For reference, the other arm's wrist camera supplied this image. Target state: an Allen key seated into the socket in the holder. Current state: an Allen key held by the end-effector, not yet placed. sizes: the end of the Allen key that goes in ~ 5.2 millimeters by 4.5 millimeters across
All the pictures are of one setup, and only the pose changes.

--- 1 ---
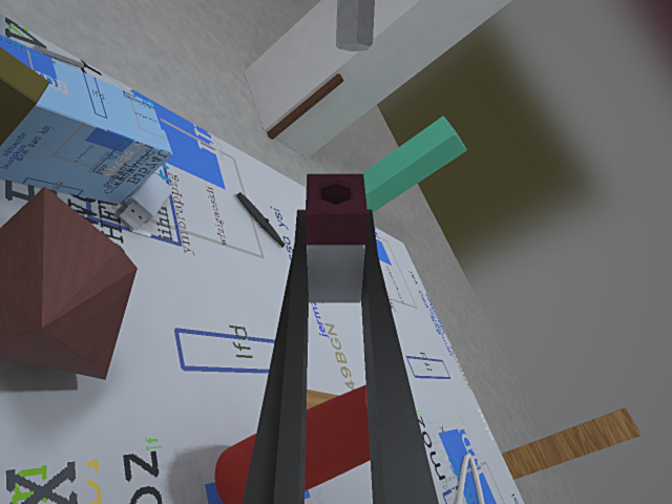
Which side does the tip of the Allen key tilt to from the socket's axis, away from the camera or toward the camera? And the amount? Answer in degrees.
toward, 34.6°
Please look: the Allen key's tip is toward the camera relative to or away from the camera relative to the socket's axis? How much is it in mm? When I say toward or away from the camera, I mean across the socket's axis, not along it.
toward, 1 mm
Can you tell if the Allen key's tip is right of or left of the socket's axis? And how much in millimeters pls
right, 2 mm
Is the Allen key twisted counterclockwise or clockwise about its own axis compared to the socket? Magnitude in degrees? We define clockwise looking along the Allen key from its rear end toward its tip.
counterclockwise, 3.5°
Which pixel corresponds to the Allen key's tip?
(353, 47)
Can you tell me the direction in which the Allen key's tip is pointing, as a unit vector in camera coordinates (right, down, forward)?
[-0.04, 0.98, 0.18]

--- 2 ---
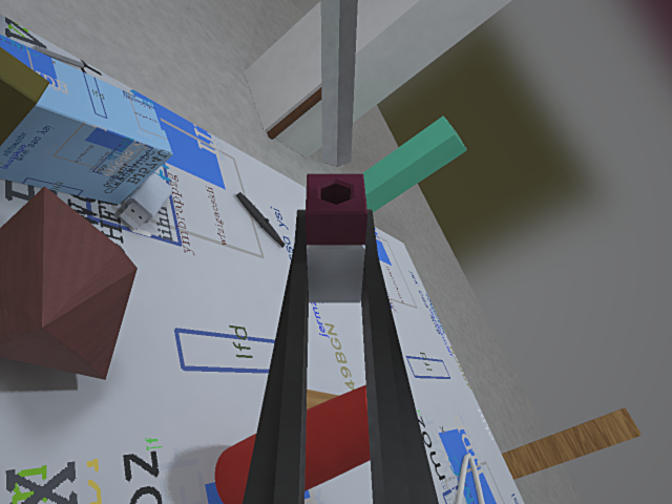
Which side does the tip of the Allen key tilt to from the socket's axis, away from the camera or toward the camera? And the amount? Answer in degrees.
0.0°
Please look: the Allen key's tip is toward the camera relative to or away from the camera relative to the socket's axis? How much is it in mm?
0 mm
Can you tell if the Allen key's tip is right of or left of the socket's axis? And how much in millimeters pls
0 mm
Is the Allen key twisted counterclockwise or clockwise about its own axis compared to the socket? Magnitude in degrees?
0.0°
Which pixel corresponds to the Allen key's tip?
(336, 158)
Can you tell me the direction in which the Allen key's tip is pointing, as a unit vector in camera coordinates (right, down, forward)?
[-0.01, 0.71, 0.70]

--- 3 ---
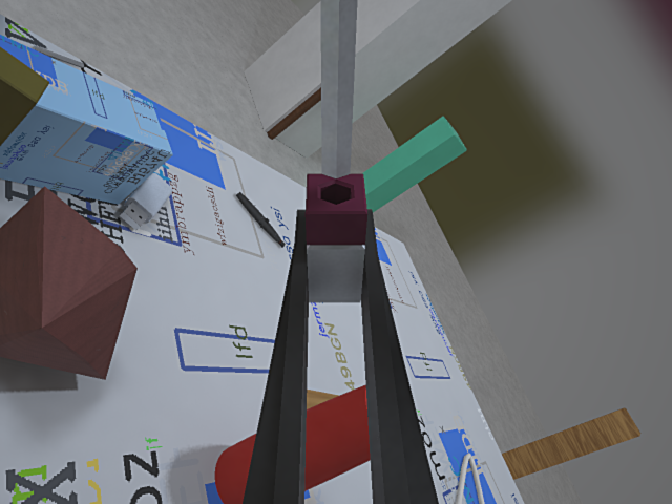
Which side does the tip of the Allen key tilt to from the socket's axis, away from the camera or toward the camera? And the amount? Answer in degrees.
toward, 0.2°
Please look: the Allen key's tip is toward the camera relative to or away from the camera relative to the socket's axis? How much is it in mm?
0 mm
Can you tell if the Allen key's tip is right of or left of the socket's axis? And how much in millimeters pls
0 mm
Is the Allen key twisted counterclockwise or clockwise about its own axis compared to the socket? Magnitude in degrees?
0.0°
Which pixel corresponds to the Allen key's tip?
(335, 170)
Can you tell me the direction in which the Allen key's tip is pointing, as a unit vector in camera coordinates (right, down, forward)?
[-0.01, 0.71, 0.70]
